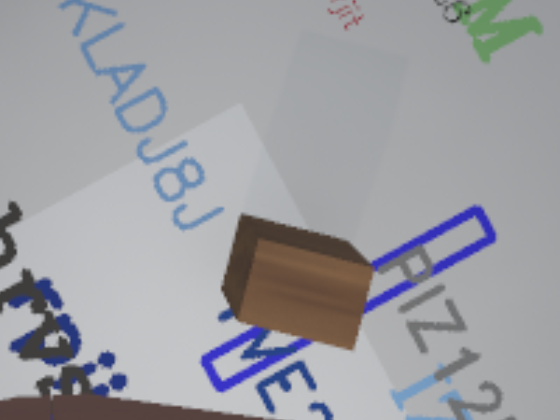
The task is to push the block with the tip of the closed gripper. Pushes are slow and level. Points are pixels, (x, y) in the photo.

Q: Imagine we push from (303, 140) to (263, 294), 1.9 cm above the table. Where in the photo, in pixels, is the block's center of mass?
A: (294, 279)

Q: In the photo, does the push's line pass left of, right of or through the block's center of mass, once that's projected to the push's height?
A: Left of it

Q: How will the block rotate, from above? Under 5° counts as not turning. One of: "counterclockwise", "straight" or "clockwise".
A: counterclockwise
